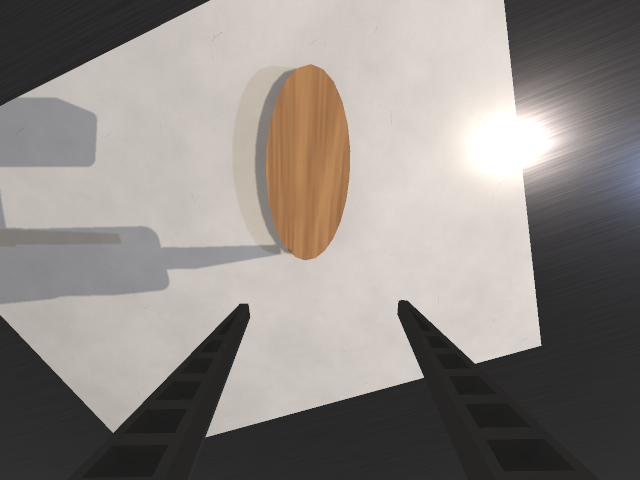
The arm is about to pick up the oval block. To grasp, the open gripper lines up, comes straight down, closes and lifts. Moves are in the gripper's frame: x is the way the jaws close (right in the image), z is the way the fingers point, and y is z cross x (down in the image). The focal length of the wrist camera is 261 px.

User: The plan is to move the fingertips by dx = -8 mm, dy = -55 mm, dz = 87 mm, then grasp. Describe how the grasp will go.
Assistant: It's held firmly, and lifts cleanly.

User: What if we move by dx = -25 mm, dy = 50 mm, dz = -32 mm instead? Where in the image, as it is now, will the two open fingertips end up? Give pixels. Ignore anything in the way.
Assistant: (191, 442) and (354, 440)

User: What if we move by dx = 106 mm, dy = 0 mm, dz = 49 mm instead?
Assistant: (421, 264) and (533, 262)

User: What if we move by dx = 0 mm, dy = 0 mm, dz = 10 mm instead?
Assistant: (254, 299) and (392, 296)

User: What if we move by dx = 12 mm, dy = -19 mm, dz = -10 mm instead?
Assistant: (264, 287) and (433, 283)

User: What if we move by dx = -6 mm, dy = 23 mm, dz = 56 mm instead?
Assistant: (263, 291) and (365, 289)

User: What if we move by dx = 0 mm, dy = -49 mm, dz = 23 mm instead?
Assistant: (249, 206) and (393, 202)

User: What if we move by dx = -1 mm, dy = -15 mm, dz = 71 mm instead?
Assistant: (270, 236) and (371, 234)

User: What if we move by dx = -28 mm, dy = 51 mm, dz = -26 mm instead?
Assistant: (191, 431) and (347, 428)
